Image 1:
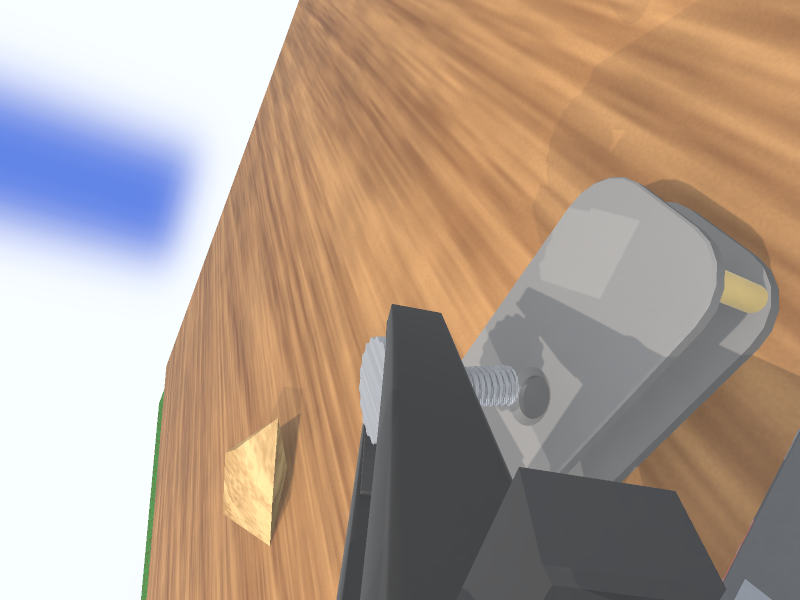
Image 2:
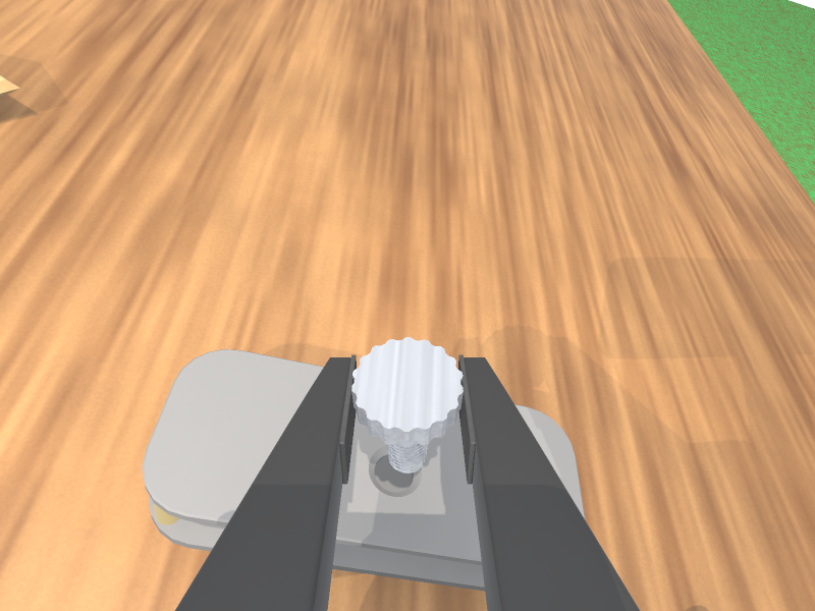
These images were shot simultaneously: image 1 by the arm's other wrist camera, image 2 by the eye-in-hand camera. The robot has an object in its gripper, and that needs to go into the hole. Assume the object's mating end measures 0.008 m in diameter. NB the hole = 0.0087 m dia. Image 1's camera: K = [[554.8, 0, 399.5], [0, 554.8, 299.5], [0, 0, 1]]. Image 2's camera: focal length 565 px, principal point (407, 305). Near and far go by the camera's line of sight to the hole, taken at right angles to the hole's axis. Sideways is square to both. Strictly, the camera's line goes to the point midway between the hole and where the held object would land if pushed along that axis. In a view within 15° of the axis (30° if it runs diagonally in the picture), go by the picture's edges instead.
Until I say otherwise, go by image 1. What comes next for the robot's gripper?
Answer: Swing the object's back end 12° toward the top of the picture and 8° to the near side, pivoting on its leading end. Shift the object 1.3 mm toward the bottom of the picture. Then push it straight in.
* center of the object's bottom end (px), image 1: (508, 385)
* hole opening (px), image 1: (529, 396)
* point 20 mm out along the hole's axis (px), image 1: (447, 379)
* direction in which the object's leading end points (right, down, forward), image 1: [0.94, 0.02, 0.35]
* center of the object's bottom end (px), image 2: (407, 456)
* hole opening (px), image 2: (395, 470)
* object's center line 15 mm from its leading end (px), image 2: (407, 419)
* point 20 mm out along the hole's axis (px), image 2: (420, 424)
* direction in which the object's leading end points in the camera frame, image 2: [0.00, 0.67, 0.75]
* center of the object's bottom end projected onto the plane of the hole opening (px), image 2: (400, 468)
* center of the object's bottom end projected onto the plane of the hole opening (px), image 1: (530, 389)
